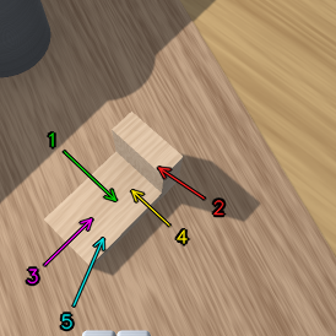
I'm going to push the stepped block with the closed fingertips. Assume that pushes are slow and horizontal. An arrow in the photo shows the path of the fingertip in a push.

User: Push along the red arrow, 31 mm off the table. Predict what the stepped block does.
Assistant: It slides, and turns counterclockwise by about 20° (seen from above).
